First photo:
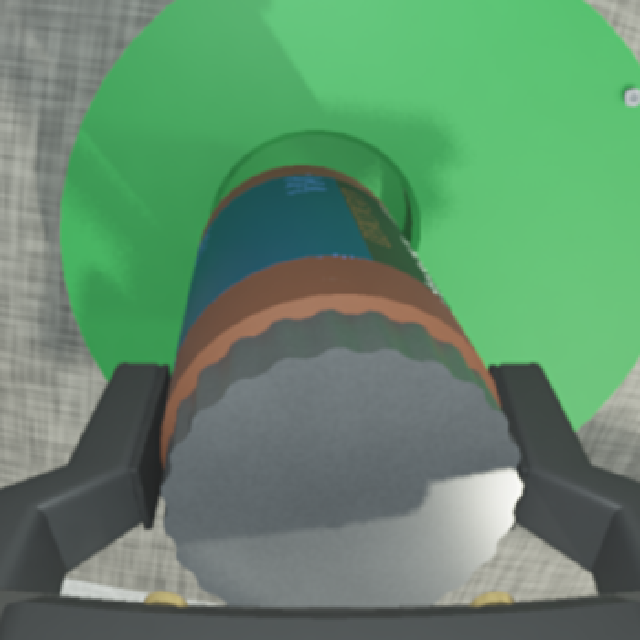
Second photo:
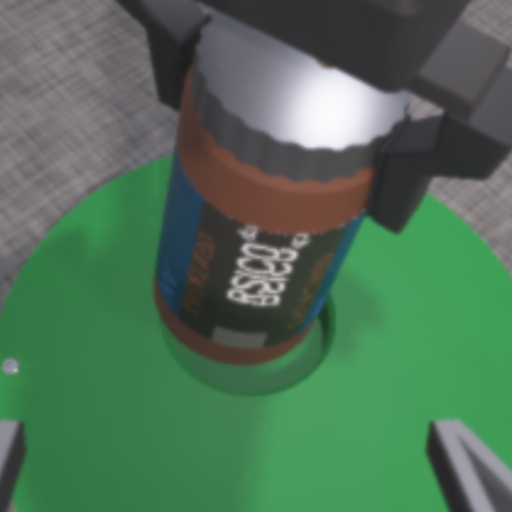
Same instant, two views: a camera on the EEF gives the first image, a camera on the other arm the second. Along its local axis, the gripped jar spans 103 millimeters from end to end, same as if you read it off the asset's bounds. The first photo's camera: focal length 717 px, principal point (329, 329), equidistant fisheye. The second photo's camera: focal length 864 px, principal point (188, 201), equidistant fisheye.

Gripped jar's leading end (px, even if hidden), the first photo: (299, 262)
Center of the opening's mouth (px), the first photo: (315, 233)
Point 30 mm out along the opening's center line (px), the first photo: (318, 278)
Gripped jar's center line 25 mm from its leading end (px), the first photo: (306, 298)
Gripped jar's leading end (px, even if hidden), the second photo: (235, 292)
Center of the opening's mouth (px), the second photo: (248, 313)
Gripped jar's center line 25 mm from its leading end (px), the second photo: (248, 250)
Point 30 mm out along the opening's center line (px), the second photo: (256, 268)
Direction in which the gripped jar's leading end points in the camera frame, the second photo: [-0.12, 0.60, 0.79]
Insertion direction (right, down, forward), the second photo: [-0.03, 0.58, 0.82]
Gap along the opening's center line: 13.6 mm
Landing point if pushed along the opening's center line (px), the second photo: (232, 312)
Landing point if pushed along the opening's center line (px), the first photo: (299, 243)
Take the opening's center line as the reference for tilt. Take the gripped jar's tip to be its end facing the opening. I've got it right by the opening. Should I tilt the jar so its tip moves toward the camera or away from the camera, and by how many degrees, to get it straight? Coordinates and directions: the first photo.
Tip toward the camera, 4.2°
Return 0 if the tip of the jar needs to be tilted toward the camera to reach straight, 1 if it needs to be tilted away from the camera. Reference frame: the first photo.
0
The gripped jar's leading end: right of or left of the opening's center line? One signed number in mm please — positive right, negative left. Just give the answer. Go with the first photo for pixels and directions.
-4.6
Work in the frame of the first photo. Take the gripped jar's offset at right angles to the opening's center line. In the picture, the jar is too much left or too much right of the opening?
Too much left
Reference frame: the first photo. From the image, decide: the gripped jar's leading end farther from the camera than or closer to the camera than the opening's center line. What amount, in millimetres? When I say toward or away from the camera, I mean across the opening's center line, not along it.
2.7 mm farther
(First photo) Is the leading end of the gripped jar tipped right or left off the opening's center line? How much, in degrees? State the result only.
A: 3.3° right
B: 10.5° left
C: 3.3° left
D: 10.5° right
C
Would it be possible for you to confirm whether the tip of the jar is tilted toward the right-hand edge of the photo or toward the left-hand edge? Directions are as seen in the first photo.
It is tilted toward the left-hand edge.
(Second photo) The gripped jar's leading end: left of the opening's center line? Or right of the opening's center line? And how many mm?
5.3 mm left
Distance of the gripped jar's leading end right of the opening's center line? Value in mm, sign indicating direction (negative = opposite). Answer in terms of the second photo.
-5.3
